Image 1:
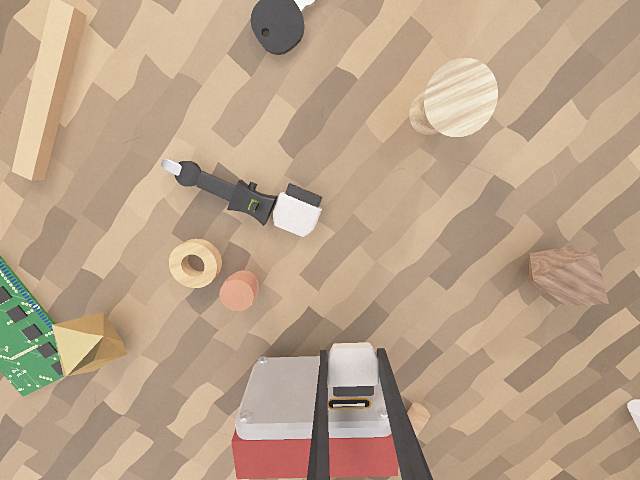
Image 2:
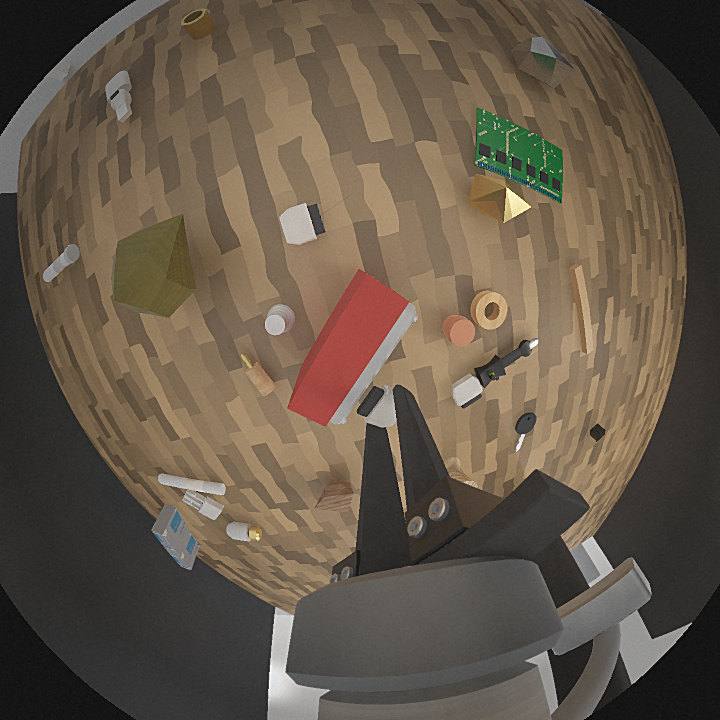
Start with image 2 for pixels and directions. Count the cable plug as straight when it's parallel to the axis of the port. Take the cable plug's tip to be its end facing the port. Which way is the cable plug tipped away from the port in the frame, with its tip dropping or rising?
dropping
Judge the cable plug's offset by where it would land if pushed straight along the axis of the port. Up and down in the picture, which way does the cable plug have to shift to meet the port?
Up
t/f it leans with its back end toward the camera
false
